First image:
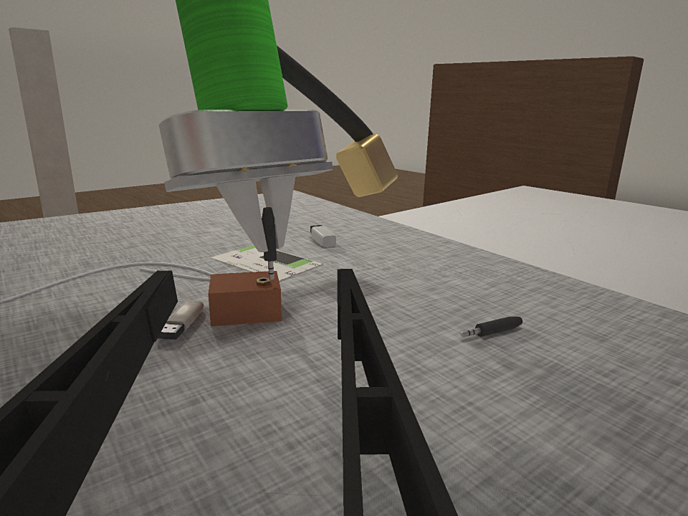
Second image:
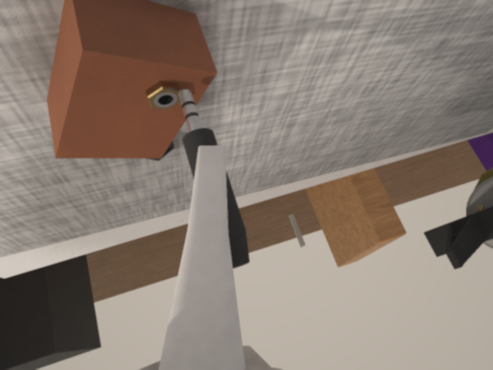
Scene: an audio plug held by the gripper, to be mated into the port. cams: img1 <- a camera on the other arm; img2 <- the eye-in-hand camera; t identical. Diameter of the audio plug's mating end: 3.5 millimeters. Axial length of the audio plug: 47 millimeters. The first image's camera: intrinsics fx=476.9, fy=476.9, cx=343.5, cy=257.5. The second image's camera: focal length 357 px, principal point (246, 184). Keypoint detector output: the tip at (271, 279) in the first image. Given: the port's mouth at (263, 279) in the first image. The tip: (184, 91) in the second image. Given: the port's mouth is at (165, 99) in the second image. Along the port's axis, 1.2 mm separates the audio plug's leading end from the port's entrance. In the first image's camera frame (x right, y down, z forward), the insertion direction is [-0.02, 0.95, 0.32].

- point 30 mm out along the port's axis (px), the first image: (261, 235)
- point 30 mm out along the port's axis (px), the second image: (194, 199)
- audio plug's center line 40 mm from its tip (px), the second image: (228, 233)
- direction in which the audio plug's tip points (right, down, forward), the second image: [-0.31, -0.89, 0.32]
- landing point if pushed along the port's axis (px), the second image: (183, 88)
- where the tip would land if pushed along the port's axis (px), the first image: (271, 281)
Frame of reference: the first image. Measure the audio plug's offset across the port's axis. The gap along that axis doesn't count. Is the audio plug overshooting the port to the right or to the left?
right
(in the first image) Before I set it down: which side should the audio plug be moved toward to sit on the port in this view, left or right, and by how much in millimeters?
Left, 5 millimeters
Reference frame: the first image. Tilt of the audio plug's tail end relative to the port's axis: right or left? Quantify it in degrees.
left, 1.4°
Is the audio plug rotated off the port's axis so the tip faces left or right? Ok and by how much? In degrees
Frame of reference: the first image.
right, 1.4°
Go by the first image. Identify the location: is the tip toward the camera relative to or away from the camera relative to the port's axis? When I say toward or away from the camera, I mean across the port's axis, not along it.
toward
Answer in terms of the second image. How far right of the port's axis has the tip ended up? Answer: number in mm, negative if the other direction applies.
+5
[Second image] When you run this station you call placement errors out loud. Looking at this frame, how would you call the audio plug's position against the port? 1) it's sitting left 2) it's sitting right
2
